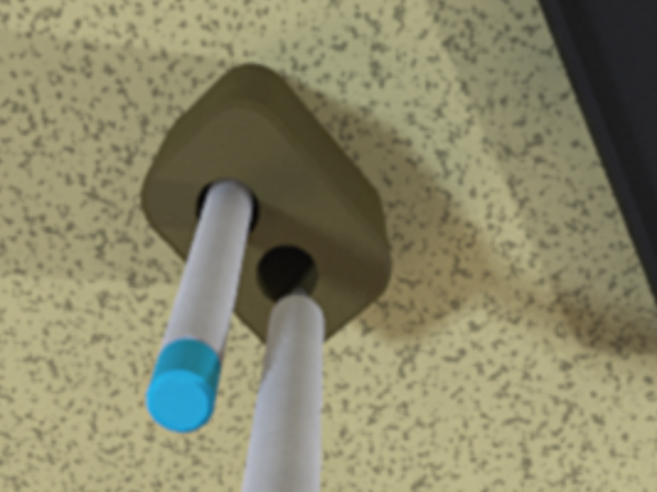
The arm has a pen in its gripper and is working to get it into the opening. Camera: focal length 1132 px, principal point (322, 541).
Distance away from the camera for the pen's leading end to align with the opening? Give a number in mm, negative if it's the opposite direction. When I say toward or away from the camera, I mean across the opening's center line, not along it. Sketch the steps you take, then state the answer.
Leading end at (299, 288), opening at (287, 275)
Gap along the axis ≈ 23.4 mm
Pushed straight in, it lands at (301, 255)
Its miss has a component of 20.9 px towards the camera
Scale that way ≈ 4.03 px/mm
Offset = 20.9 / 4.03 = 5.2 mm
So: 5.2
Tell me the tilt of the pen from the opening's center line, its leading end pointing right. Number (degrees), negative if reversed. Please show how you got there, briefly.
Leading end at (299, 288)
50 mm back along its center line: (293, 359)
If it were straight, that would be at (295, 381)
The difference has a component of 3.5 px left
At about 5.41 px/mm, that's 3.5 / 5.41 = 0.6 mm
Its tail end leans asin(0.6 / 50) = 1° that way, so its leading end points right
So: 1
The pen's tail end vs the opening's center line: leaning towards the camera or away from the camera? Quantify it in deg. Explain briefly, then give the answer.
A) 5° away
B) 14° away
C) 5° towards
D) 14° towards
Leading end at (299, 288)
50 mm back along its center line: (293, 359)
If it were straight, that would be at (295, 381)
The difference has a component of 21.2 px towards the camera
At about 5.0 px/mm, that's 21.2 / 5.0 = 4.2 mm
Its tail end leans asin(4.2 / 50) = 5° that way, so its leading end points away from the camera
So: C
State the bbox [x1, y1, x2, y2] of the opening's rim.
[255, 244, 318, 305]
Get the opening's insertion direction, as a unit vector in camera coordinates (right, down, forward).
[0.00, -0.53, 0.85]
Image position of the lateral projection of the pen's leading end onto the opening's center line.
(284, 309)
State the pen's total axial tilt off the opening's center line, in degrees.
5
